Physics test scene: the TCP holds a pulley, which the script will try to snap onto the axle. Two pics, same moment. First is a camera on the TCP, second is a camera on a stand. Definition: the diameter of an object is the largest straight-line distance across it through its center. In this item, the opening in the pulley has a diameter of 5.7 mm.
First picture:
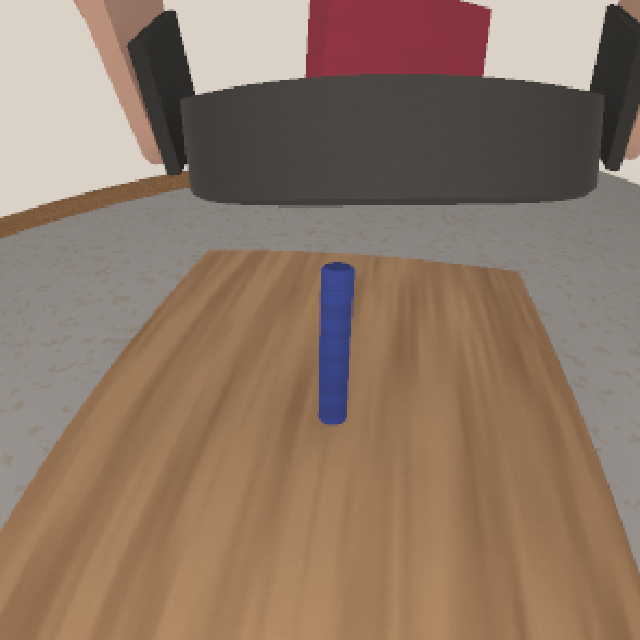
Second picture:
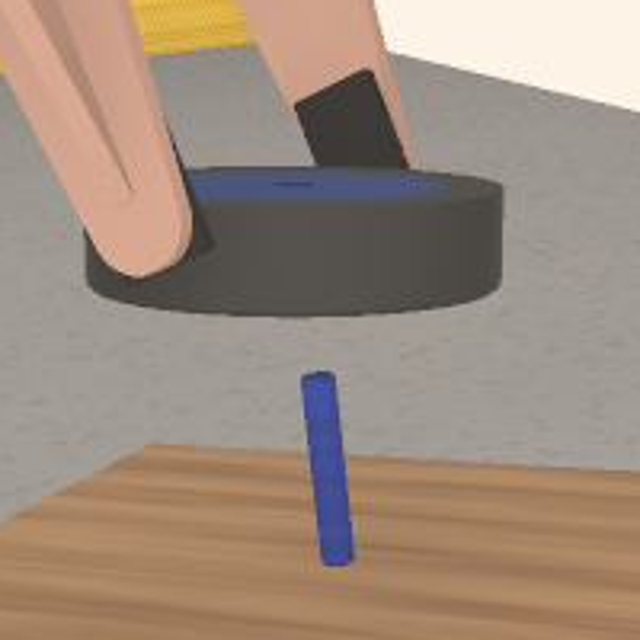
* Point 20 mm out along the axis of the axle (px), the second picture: (300, 221)
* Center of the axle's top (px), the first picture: (338, 266)
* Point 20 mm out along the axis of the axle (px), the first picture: (346, 123)
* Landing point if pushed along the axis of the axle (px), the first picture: (384, 265)
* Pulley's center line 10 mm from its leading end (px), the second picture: (294, 203)

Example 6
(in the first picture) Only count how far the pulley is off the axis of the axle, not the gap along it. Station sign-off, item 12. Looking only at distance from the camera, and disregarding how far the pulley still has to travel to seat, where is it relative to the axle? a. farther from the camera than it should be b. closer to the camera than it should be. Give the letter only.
a

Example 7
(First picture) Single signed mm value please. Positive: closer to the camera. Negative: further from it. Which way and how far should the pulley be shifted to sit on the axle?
1.7
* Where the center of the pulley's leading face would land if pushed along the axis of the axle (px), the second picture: (306, 388)
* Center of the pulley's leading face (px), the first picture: (393, 173)

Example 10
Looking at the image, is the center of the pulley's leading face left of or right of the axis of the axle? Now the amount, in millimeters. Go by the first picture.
Right, 6.4 mm

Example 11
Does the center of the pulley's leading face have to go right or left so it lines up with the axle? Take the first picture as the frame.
Left
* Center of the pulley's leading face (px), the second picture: (294, 284)

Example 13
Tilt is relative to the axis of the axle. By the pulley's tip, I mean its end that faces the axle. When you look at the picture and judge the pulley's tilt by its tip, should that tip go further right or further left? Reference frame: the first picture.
The tip should go further left.

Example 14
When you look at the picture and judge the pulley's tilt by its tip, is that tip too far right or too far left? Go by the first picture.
The tip is too far right.

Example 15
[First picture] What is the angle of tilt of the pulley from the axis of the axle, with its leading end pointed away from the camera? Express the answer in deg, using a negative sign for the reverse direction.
-4
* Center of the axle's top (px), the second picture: (317, 375)
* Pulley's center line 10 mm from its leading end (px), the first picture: (392, 100)
